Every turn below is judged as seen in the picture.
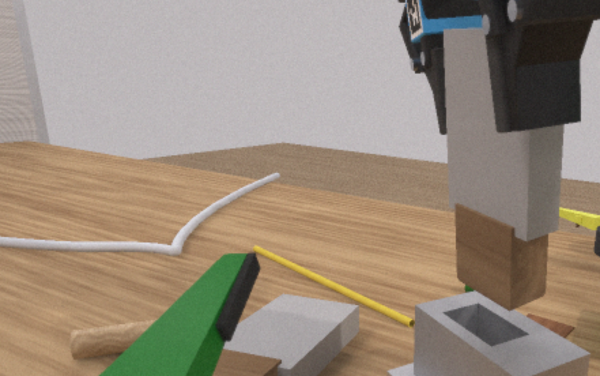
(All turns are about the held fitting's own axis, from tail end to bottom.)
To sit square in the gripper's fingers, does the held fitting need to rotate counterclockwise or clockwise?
Clockwise
